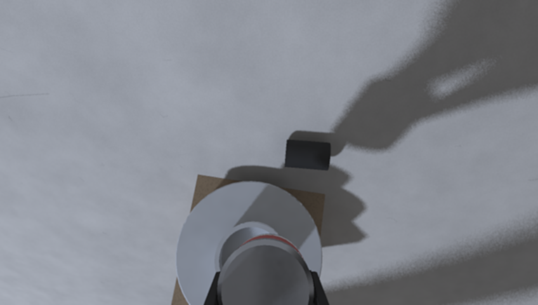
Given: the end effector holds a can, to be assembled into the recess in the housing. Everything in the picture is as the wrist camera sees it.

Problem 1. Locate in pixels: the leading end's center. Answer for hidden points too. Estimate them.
(268, 271)

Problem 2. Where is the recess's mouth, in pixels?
(251, 260)

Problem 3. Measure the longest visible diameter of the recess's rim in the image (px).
68 px

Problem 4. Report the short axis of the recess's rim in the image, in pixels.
64 px

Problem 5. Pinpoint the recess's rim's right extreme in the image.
(283, 260)

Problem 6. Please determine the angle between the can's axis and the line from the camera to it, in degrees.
10 degrees

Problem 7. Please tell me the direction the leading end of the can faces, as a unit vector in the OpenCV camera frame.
[0.03, 0.20, 0.98]

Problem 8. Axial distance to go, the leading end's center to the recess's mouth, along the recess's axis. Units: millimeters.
Can't tell exactly when looking along the axis: probably 24 to 45 mm. A look from the side would settle it.

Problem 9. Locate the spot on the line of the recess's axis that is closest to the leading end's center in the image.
(248, 268)

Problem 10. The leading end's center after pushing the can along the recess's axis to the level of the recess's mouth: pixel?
(268, 262)

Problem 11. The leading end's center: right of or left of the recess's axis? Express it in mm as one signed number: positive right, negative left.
10.5

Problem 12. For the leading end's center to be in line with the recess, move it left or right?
left

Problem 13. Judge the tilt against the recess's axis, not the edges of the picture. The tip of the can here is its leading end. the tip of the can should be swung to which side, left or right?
left

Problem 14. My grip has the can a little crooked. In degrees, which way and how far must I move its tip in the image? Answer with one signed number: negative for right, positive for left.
2°

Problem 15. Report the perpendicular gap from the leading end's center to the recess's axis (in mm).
10.5 mm
